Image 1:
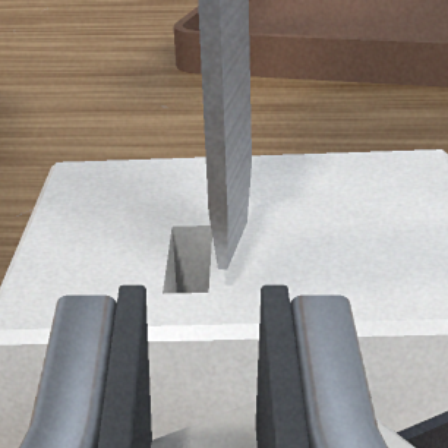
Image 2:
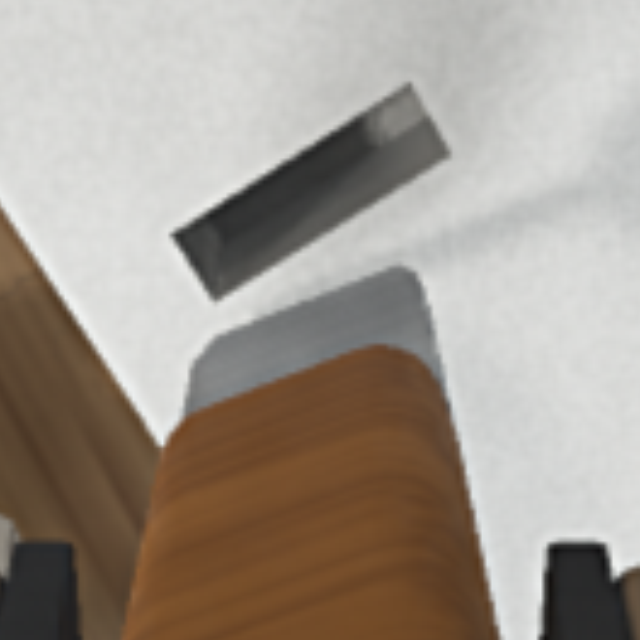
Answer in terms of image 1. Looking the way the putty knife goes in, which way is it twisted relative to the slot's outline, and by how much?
Clockwise, 10.4°
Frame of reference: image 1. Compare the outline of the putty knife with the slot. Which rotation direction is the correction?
Counterclockwise
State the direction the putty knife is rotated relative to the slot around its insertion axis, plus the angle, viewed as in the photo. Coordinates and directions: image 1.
clockwise, 10.4°
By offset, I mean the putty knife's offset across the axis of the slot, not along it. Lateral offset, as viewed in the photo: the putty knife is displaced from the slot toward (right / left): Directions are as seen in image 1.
Right
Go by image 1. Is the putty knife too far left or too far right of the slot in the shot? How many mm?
Right, 6 mm
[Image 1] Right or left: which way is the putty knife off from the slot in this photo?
It's off to the right.
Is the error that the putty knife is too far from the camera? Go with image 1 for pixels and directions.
No
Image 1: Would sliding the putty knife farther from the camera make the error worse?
No
